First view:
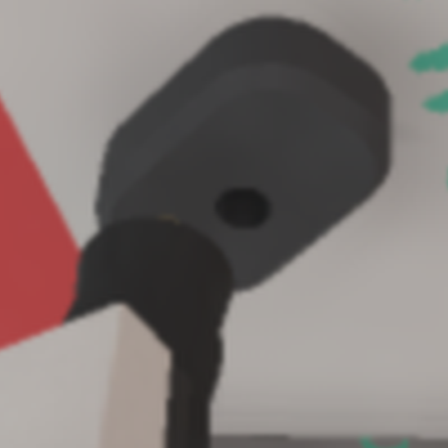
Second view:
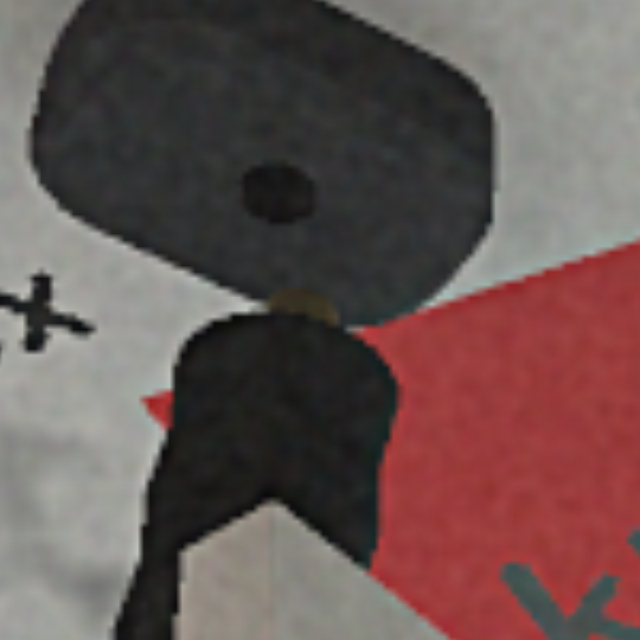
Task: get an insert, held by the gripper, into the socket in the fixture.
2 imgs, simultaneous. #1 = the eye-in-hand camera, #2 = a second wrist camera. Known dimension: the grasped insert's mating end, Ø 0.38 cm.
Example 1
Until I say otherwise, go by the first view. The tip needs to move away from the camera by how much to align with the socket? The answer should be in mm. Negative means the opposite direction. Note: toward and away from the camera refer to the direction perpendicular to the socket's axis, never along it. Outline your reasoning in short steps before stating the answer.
The first view: tip at [164, 234], socket at [243, 208]
The second view: tip at [300, 311], socket at [278, 193]
Let g be the gap along the axis, d the offset away from the first view's camera, and s the offset to the right in the first view
s ≈ -5.7 mm
In the first view it looks 2.5 mm out along the axis: 0.67 g + 0.74 d + 0.02 s = 2.5
In the second view it looks 2.0 mm across the axis (right is positive): 0.98 d - 0.19 s = 2.0
Solving: g = 2.9 mm, d = 0.9 mm
=> -0.9
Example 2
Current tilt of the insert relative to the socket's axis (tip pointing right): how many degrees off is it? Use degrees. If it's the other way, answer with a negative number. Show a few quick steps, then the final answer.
Tip at [164, 234]
10 mm back along its center line: [146, 323]
If it were straight, that would be at [151, 330]
The difference has a component of 6.3 px left
At about 14.08 px/mm, that's 6.3 / 14.08 = 0.4 mm
Its tail end leans asin(0.4 / 10) = 2° that way, so its tip points right
=> 2
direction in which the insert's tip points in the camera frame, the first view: [0.10, -0.56, 0.82]
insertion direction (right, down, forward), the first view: [0.07, -0.62, 0.78]
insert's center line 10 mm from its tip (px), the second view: [272, 460]
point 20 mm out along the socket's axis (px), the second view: [239, 489]
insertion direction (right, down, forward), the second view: [0.08, -0.68, 0.73]
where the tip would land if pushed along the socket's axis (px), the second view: [305, 272]
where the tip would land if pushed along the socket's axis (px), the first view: [167, 208]
